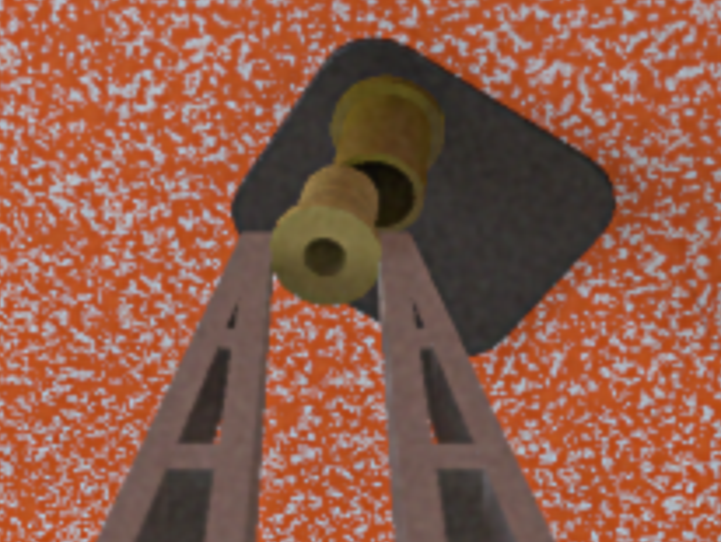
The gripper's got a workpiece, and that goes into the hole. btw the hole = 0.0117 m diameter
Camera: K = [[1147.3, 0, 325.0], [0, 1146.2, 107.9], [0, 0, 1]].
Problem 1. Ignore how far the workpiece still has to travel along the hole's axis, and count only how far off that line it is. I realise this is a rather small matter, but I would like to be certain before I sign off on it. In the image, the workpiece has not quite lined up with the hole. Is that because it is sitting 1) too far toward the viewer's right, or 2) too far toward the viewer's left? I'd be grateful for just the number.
2
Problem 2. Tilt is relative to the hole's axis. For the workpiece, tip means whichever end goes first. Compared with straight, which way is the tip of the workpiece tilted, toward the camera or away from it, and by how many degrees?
Away from the camera, 6°
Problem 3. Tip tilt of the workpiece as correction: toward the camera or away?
As correction, the tip should be tilted 6° toward the camera.
